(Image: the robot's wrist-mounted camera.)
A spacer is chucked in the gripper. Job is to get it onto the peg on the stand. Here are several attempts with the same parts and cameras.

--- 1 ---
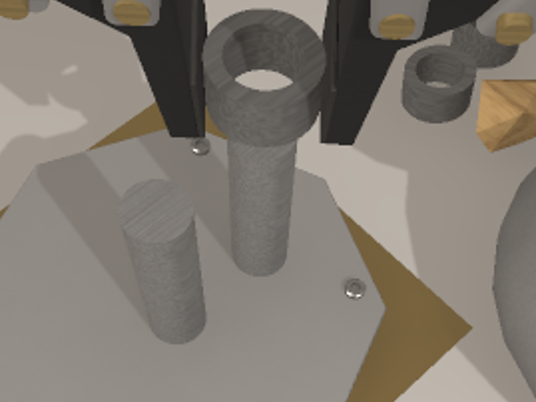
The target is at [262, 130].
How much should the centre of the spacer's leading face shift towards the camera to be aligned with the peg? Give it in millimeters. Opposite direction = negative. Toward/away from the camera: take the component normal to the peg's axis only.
0.0

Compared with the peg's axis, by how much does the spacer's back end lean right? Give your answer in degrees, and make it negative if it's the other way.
0

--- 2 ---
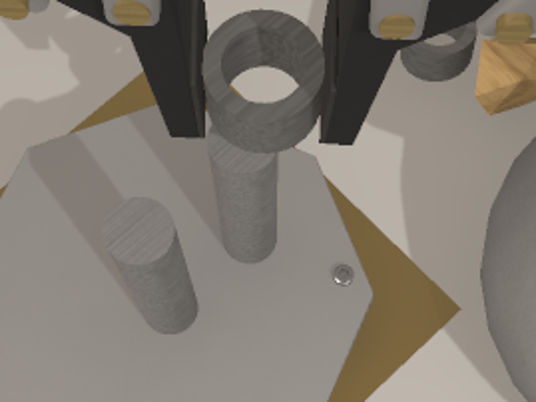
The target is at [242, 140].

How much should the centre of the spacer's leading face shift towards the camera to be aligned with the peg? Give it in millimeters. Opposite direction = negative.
2.5

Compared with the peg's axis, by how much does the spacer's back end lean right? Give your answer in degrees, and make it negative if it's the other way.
0

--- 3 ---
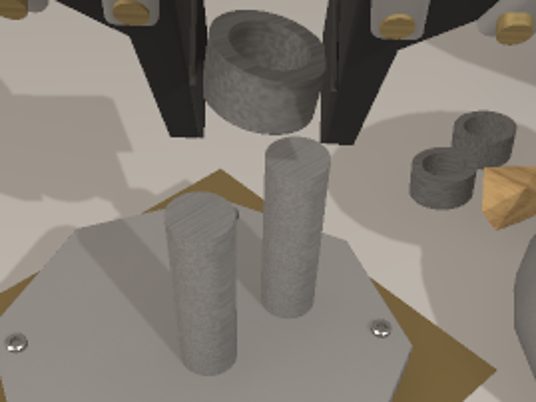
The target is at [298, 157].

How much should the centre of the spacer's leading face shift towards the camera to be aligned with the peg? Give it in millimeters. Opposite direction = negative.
-7.9

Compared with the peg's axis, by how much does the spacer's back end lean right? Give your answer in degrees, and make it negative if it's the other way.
10

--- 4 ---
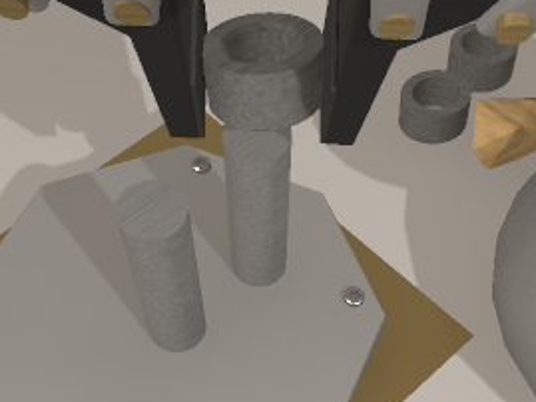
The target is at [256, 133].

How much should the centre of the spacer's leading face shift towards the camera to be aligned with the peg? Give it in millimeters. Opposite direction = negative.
-2.4

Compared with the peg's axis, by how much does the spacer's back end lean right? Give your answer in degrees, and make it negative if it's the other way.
-4

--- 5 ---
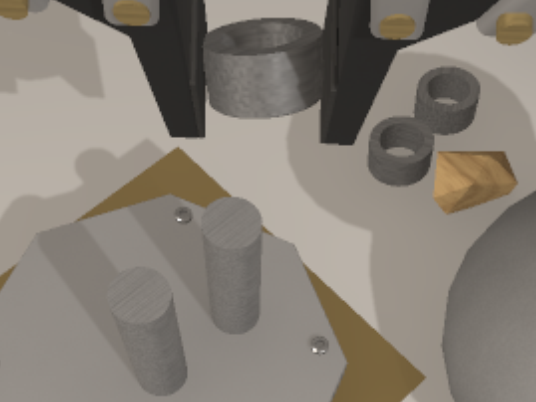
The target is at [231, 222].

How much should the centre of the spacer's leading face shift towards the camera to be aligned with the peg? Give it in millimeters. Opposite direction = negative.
3.4

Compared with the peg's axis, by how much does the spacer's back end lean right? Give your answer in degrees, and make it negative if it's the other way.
-6

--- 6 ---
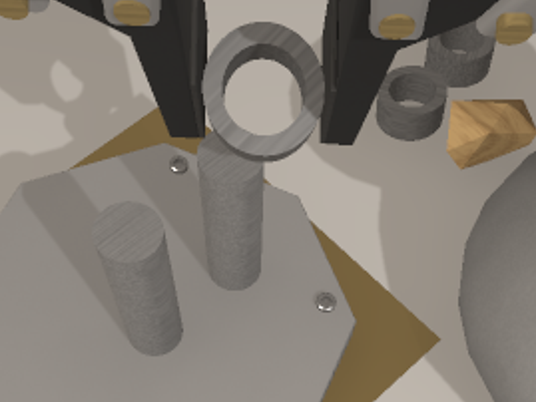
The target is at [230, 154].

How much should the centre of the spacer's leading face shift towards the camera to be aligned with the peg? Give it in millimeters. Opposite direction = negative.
0.1

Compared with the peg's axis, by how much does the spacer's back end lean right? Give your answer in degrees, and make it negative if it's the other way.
0

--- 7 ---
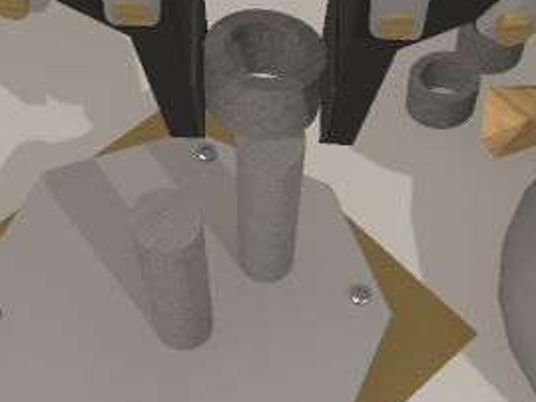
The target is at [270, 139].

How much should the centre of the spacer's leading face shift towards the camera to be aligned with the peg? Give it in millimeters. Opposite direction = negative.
0.8

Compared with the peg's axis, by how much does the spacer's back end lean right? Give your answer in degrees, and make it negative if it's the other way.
3

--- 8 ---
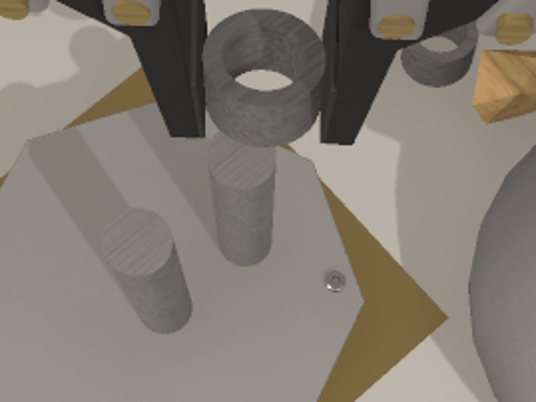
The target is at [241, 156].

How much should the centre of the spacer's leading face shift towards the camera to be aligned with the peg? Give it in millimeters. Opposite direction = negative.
4.3

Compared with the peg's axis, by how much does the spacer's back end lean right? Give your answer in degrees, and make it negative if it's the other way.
1
